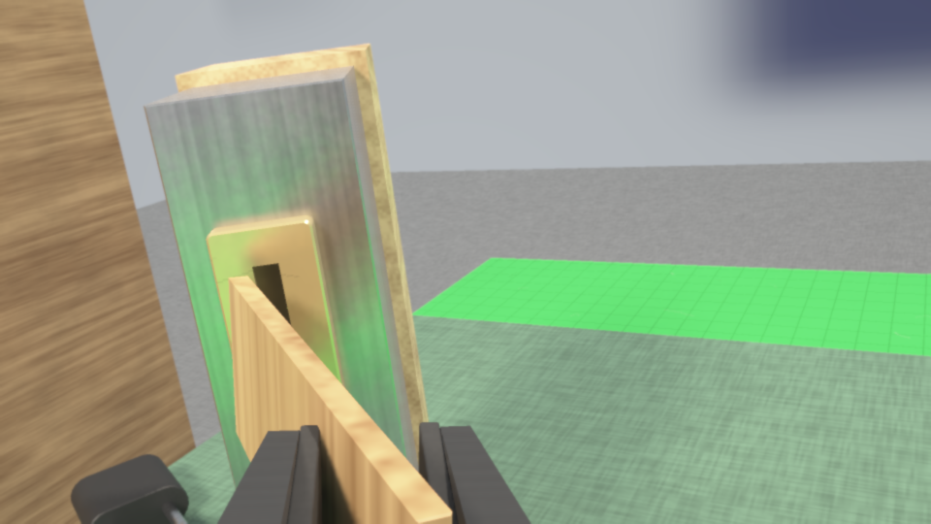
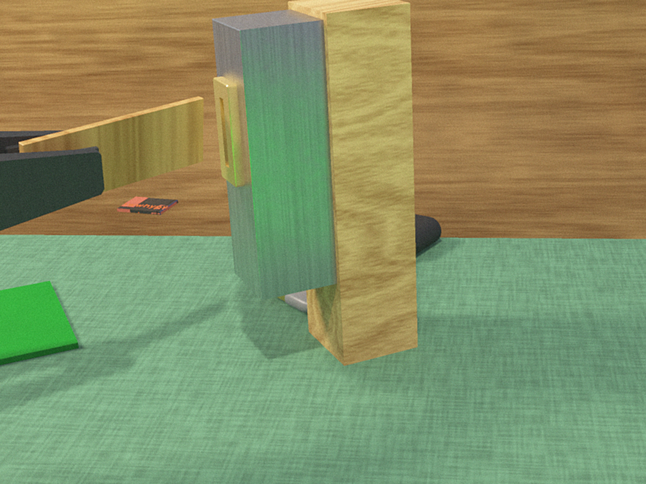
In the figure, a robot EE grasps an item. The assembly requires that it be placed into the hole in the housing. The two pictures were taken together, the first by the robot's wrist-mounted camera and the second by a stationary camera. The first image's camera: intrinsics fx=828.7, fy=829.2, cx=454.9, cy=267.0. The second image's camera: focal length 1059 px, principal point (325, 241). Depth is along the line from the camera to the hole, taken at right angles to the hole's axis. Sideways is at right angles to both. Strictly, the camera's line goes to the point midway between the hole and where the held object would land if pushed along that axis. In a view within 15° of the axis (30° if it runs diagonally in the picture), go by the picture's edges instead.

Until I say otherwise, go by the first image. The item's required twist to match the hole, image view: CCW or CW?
CCW

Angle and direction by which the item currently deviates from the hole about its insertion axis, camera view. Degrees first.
9° clockwise

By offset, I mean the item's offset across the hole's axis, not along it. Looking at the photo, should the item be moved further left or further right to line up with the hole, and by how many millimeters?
Further right, 5.5 mm

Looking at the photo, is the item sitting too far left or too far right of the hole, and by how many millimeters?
Too far left, 5.5 mm

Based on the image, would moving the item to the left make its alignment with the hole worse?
Yes

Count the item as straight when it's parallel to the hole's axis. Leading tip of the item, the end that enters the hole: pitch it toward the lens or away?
Toward the lens

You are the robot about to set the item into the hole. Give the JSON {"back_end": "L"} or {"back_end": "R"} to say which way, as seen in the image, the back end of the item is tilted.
{"back_end": "R"}

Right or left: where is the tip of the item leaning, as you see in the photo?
left
